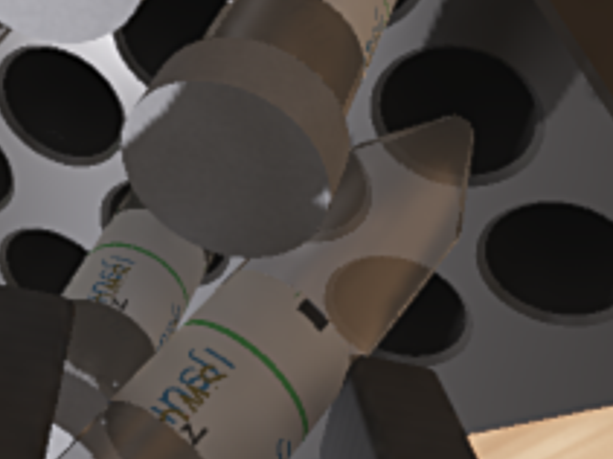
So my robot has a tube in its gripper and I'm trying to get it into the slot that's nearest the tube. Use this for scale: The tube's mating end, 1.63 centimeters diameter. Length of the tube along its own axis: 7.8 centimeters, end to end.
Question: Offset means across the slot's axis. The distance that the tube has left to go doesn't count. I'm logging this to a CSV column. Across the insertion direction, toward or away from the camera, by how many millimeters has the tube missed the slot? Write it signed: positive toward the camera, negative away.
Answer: -0.8

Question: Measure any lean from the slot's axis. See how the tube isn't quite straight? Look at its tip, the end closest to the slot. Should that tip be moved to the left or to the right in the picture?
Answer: Left

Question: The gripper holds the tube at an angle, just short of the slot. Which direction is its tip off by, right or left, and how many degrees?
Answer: Right, 18 degrees

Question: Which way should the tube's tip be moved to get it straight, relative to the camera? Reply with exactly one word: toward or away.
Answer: away

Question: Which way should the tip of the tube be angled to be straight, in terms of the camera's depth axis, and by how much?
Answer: Away from the camera, 8°

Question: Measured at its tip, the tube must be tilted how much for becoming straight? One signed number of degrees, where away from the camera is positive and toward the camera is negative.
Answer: +8°

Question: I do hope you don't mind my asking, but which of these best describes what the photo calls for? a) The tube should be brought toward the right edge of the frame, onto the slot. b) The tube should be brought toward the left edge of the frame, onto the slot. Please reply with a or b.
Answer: b
